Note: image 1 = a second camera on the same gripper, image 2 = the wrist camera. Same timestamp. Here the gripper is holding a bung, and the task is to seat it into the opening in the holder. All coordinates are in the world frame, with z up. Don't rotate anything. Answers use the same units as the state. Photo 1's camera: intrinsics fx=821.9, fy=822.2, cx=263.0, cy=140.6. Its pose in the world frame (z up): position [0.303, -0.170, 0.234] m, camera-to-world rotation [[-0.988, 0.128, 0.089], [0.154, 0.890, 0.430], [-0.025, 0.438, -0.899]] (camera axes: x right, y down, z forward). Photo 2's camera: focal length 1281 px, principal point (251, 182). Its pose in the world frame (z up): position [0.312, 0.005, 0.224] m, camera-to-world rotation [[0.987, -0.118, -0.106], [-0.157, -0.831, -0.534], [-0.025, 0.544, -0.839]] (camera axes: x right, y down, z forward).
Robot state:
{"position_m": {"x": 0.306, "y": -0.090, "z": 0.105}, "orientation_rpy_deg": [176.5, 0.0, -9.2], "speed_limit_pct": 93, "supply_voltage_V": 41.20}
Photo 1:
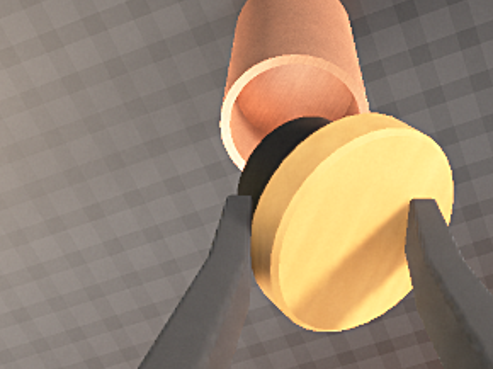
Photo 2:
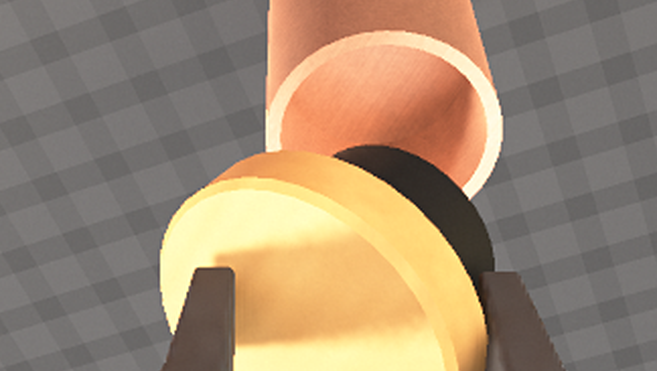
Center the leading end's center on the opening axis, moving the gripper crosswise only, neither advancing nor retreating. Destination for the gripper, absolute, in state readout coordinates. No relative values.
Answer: {"x": 0.306, "y": -0.090, "z": 0.105}

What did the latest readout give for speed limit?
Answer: 93%
